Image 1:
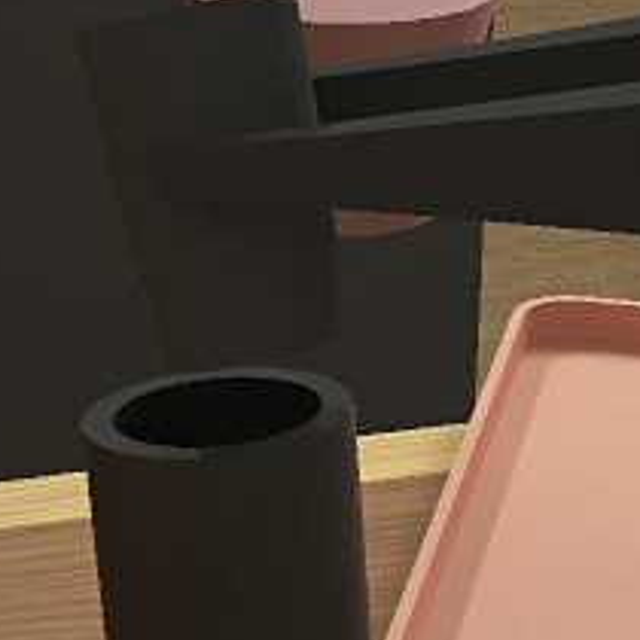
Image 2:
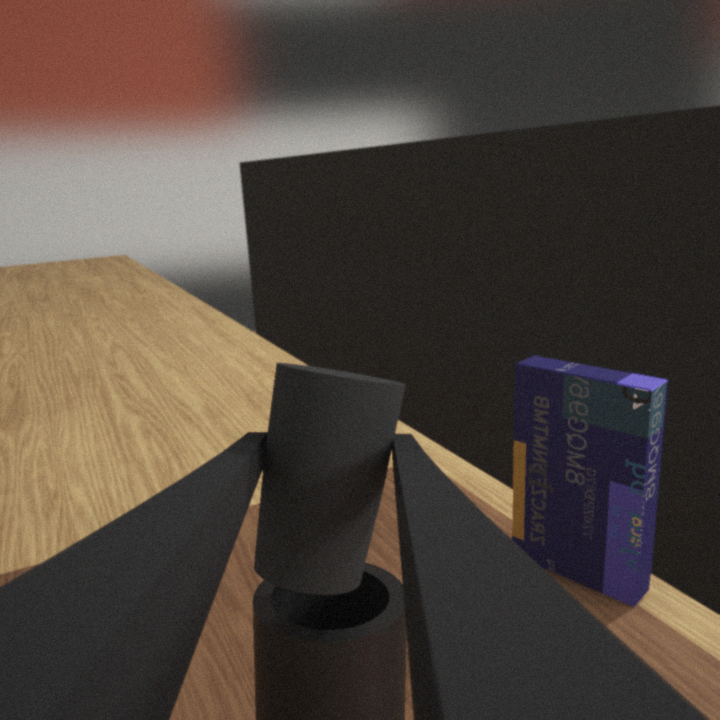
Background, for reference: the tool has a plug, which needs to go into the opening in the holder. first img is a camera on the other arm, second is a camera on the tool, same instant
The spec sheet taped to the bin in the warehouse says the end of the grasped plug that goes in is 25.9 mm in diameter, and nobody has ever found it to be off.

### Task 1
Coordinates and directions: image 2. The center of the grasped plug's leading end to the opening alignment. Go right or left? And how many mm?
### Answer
right, 5 mm
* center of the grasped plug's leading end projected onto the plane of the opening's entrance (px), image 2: (307,612)
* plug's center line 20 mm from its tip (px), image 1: (223,191)
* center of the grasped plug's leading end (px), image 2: (307,572)
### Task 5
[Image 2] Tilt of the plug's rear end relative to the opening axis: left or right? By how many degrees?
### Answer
right, 9.9°
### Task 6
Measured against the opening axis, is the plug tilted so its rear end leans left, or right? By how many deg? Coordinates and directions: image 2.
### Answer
right, 9.9°
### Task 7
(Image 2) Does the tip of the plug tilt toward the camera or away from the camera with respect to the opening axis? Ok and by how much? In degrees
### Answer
toward, 8.6°
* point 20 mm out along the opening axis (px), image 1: (202,258)
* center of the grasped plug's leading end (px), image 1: (259,350)
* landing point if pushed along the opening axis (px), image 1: (265,421)
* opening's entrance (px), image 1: (217,411)
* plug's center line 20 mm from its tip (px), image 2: (323,479)
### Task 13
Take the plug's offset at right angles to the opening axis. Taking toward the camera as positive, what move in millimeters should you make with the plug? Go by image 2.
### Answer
-7 mm
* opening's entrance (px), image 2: (330,595)
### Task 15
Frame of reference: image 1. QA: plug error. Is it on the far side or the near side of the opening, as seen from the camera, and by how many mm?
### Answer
Near side, 6 mm
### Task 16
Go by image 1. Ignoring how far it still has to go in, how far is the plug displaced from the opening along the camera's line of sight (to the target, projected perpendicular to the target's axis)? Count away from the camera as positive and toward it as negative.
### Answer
-6 mm
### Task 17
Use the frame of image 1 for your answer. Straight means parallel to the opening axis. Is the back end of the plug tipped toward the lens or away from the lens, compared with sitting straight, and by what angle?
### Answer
Away from the lens, 10.9°
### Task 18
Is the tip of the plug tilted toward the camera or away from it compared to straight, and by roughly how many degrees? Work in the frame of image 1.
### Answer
Toward the camera, 10.9°
